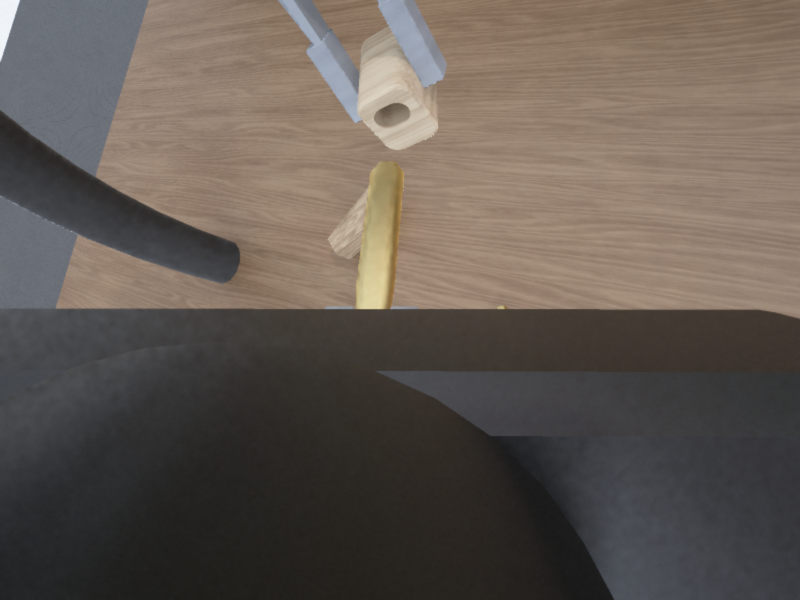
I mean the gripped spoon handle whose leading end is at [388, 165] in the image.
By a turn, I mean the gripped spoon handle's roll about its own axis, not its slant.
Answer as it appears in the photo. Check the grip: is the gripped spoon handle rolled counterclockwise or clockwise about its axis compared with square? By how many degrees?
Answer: 8° counterclockwise
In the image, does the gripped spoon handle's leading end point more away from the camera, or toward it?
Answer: away
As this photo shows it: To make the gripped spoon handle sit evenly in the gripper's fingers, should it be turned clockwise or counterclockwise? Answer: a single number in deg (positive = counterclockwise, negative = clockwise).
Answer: -8
